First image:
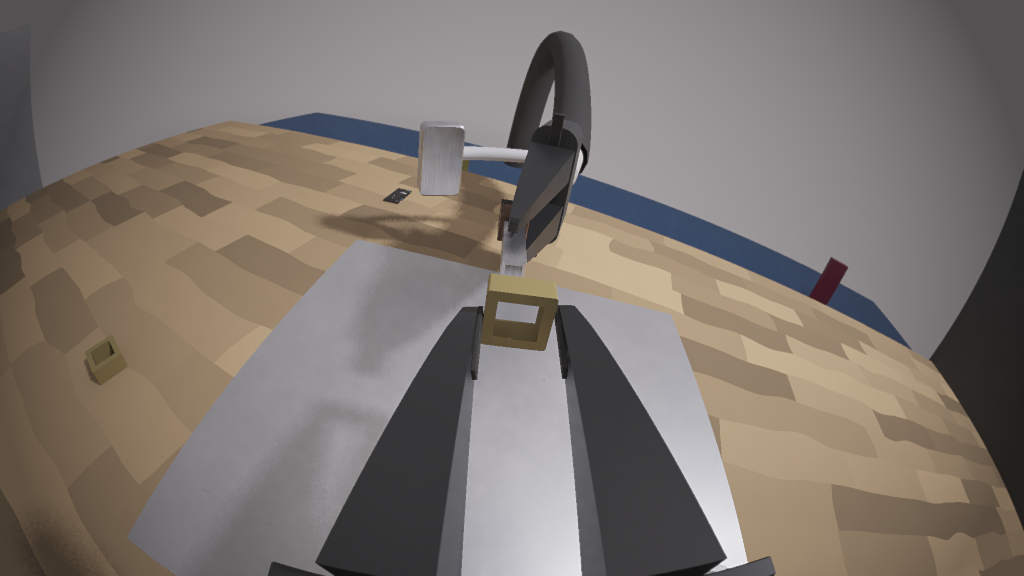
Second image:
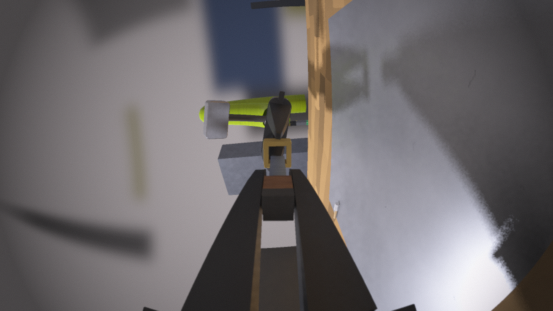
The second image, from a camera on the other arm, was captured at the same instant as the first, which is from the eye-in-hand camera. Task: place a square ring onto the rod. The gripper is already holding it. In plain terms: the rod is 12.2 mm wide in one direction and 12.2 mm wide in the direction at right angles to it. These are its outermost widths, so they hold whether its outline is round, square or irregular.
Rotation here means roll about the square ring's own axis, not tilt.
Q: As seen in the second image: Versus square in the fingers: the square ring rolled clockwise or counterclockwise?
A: Counterclockwise
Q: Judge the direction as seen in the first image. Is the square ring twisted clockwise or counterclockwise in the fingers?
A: Clockwise
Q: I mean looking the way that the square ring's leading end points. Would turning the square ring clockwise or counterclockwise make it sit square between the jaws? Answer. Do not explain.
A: Counterclockwise
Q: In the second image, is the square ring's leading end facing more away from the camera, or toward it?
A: Toward
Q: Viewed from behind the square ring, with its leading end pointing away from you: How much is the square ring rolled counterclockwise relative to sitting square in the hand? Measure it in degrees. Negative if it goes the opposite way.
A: -10
